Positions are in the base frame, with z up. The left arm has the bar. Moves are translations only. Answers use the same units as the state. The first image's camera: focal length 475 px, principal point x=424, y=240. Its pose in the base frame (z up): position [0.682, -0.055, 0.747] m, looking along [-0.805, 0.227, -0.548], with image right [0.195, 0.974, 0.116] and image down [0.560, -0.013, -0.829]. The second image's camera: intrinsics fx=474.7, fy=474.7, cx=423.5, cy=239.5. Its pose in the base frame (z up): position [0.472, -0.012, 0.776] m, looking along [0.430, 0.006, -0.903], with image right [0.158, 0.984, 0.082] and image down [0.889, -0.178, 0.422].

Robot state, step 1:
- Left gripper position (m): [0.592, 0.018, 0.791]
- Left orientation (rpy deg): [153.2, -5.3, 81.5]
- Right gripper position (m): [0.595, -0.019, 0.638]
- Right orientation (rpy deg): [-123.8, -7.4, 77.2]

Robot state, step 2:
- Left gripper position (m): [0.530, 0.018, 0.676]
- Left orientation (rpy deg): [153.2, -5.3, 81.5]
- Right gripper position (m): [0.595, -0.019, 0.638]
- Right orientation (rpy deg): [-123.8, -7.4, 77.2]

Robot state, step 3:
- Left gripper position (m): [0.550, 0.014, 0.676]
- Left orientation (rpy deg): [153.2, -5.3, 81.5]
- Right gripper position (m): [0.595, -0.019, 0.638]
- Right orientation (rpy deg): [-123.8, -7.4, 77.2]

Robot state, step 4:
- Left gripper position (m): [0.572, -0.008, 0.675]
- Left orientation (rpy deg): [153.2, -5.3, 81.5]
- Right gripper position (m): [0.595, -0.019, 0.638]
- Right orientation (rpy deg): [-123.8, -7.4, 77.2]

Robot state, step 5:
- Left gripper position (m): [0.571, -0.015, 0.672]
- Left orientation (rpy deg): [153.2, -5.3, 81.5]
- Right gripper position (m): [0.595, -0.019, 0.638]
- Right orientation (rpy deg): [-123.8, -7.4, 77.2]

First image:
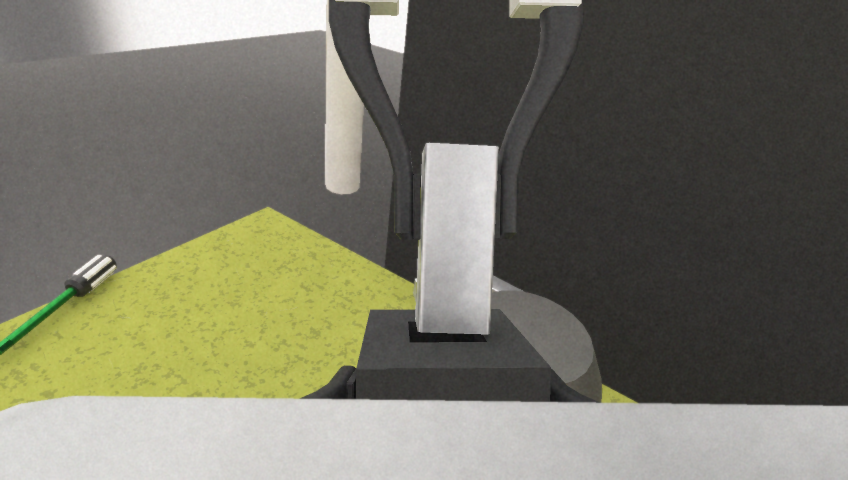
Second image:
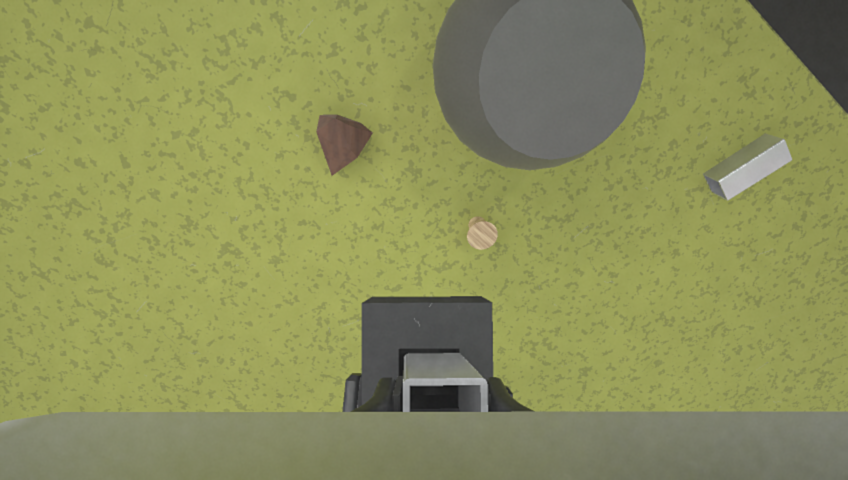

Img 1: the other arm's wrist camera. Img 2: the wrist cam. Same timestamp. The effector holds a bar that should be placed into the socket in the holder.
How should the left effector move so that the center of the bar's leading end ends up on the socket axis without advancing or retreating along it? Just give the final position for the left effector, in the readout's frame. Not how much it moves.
[0.570, -0.016, 0.671]
